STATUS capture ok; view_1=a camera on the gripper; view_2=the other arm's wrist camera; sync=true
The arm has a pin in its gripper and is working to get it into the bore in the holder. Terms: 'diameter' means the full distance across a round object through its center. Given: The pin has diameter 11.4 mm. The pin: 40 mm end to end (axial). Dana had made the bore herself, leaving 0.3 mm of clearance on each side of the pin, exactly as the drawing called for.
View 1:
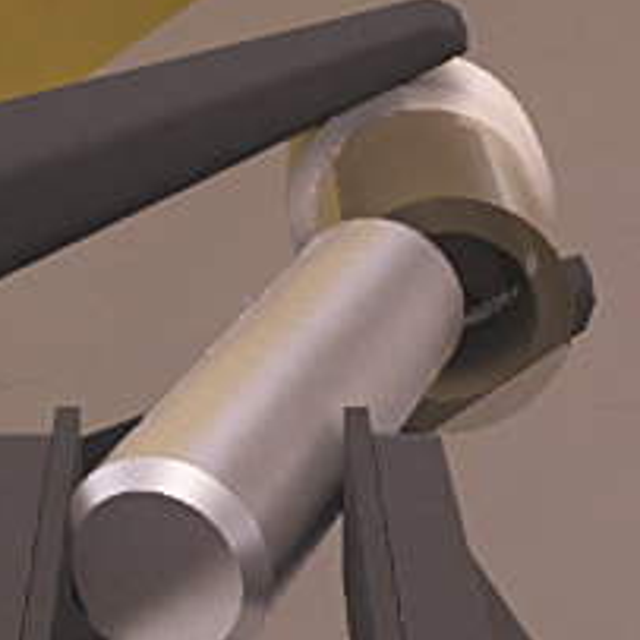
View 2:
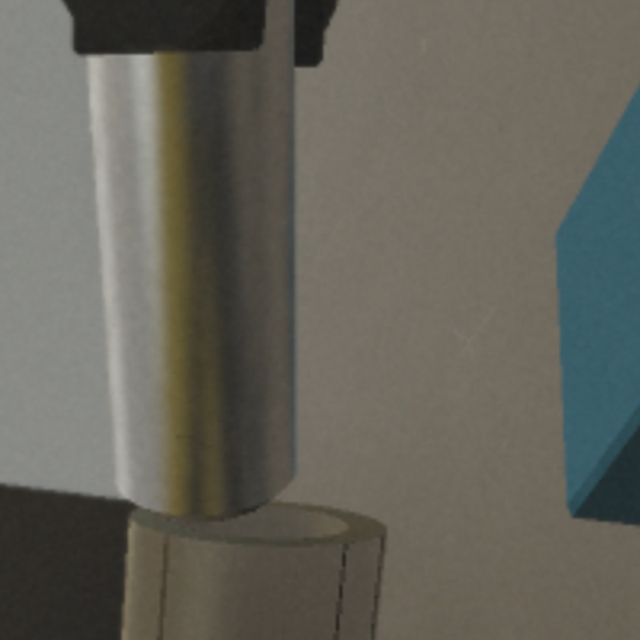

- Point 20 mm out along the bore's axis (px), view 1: (481, 451)
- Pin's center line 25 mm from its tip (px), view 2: (191, 103)
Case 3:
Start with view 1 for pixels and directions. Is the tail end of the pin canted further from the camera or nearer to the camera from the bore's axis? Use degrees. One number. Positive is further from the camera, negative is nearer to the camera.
-6
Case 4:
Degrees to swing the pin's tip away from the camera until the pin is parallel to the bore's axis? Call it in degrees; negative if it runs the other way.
-6
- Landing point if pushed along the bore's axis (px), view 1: (379, 281)
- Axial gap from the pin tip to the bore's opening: 2.7 mm
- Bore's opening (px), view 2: (256, 521)
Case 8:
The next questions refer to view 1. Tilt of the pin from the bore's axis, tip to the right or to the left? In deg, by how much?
Right, 19 deg
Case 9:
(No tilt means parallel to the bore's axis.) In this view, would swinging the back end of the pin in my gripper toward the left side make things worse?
Yes
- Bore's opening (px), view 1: (447, 316)
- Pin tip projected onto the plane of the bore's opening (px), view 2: (201, 529)
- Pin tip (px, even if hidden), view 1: (382, 296)
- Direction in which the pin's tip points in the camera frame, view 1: [0.35, -0.23, 0.91]
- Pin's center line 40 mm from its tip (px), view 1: (155, 575)
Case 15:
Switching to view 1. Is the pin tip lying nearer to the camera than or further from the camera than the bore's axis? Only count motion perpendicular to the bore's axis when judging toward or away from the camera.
Nearer
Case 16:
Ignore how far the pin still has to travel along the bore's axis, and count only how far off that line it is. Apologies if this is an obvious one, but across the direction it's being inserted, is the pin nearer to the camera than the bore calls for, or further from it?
nearer
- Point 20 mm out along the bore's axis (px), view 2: (282, 212)
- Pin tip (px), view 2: (205, 487)
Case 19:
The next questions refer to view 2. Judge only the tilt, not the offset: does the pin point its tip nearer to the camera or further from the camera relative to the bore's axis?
Further
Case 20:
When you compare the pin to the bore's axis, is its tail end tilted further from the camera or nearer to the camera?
Nearer
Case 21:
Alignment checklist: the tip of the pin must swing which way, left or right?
left
